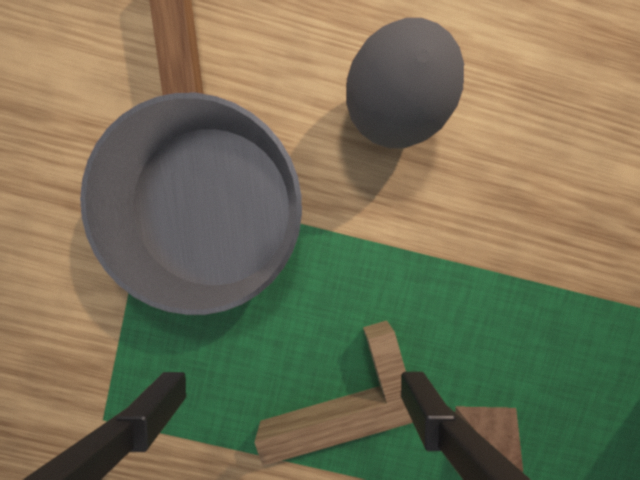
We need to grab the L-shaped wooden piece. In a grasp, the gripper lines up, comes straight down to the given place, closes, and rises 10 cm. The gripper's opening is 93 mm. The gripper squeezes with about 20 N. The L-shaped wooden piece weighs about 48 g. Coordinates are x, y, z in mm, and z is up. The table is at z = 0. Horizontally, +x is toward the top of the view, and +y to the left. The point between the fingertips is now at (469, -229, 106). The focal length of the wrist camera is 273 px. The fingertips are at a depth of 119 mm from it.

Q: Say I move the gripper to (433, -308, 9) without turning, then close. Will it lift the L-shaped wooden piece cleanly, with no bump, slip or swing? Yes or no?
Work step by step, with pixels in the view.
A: Open fingertips: (345, 353) and (460, 353)
Their height above the table: 9 mm
Way in: clear.
The fingers overlap it by 14 mm from their tips.
Width at the pads: 21 mm
Once gripped, the pads press on it about 10° from head-on.
Weight: about 48 g
Center of mass: (351, 403), 47 mm horizontally from the middle of where it's gripped
The pads can hold that.
Answer: Yes

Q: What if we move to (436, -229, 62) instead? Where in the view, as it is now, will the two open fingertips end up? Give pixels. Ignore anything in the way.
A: (223, 394) and (377, 394)

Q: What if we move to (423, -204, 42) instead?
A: (197, 393) and (334, 393)

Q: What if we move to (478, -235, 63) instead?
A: (230, 326) and (388, 326)
